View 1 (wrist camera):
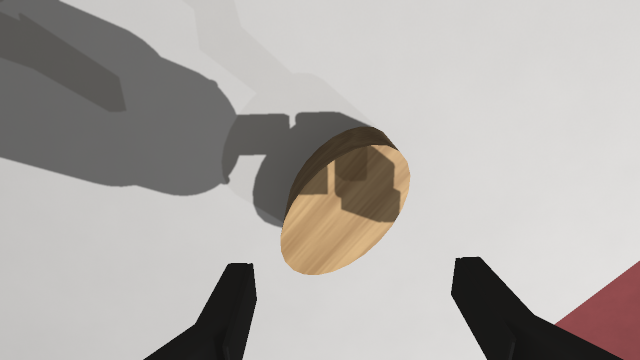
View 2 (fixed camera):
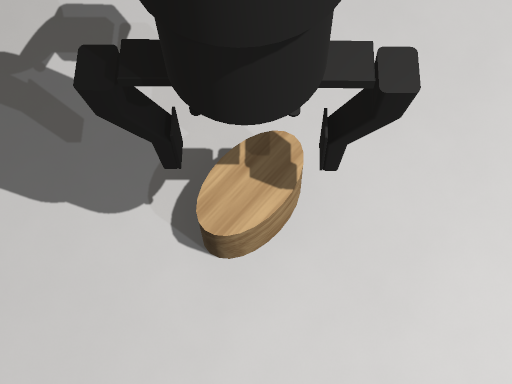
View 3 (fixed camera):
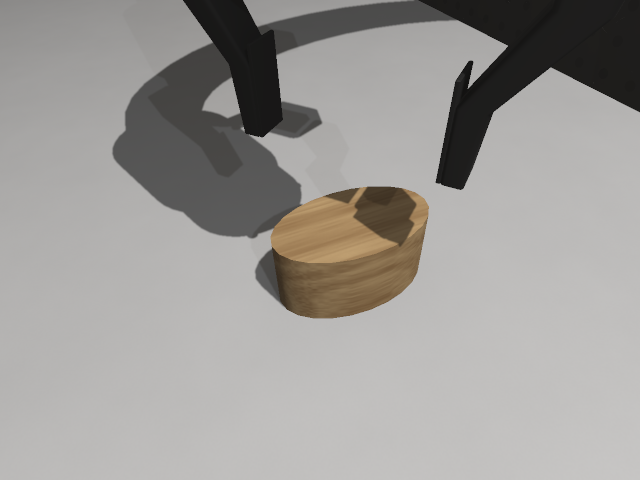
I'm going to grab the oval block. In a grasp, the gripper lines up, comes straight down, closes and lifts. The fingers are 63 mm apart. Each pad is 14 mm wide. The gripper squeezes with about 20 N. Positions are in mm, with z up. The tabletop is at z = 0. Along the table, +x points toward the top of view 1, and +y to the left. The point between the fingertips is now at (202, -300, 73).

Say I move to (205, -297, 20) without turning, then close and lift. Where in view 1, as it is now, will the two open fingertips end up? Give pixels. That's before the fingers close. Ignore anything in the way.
(267, 203) and (403, 199)

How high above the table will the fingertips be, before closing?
20 mm

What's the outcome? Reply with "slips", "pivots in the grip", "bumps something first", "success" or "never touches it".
success

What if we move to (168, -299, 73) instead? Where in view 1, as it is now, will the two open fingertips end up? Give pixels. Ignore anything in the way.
(260, 359) and (439, 355)

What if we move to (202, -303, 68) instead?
(267, 272) and (456, 267)

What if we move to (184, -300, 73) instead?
(258, 324) and (445, 319)

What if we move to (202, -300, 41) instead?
(268, 232) and (423, 228)

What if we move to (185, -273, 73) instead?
(180, 323) and (367, 318)

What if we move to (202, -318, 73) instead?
(314, 281) and (511, 275)

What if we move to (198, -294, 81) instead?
(230, 310) and (441, 304)

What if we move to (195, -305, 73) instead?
(271, 297) and (465, 291)
